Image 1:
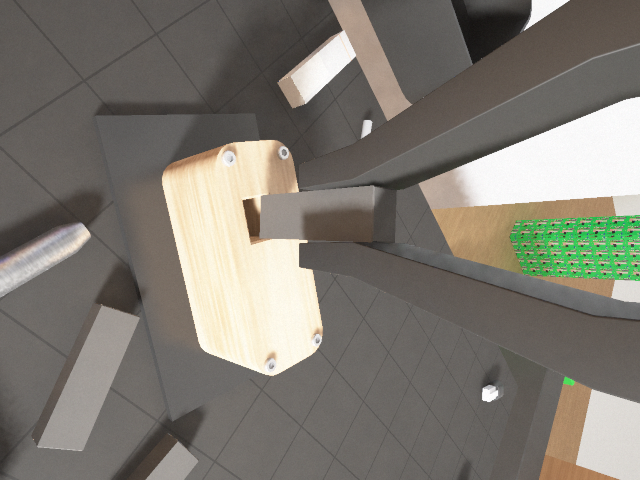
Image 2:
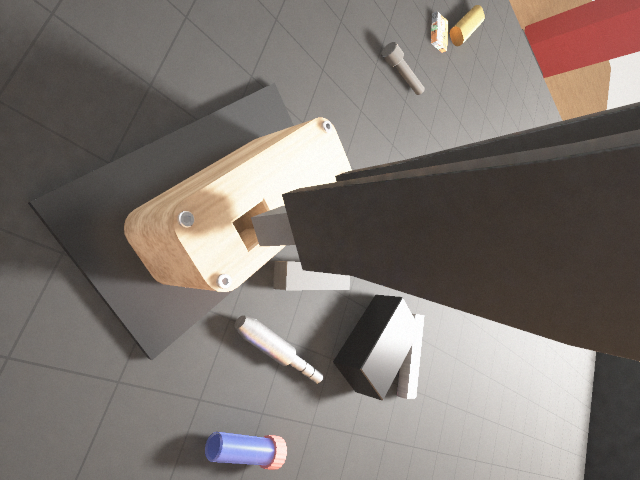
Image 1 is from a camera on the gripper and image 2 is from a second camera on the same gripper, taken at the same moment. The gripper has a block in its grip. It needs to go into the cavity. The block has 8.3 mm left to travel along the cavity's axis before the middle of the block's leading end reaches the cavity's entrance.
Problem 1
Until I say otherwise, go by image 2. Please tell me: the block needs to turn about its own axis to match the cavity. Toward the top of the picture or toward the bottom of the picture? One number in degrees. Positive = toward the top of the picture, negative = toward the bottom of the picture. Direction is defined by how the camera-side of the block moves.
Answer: -14
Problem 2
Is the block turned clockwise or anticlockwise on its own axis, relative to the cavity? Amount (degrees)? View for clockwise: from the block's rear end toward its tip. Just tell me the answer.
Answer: 14° clockwise
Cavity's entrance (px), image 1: [260, 218]
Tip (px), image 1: [271, 217]
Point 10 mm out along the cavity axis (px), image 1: [276, 217]
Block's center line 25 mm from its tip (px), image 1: [319, 216]
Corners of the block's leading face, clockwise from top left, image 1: [260, 195], [283, 198], [282, 238], [259, 238]
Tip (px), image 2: [270, 225]
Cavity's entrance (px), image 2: [255, 224]
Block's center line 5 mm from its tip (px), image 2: [279, 224]
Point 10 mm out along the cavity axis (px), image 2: [272, 223]
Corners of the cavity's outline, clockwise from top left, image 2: [233, 222], [263, 200], [276, 226], [248, 249]
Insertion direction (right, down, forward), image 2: [-0.70, 0.00, 0.72]
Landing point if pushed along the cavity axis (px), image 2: [257, 226]
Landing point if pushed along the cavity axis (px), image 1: [258, 218]
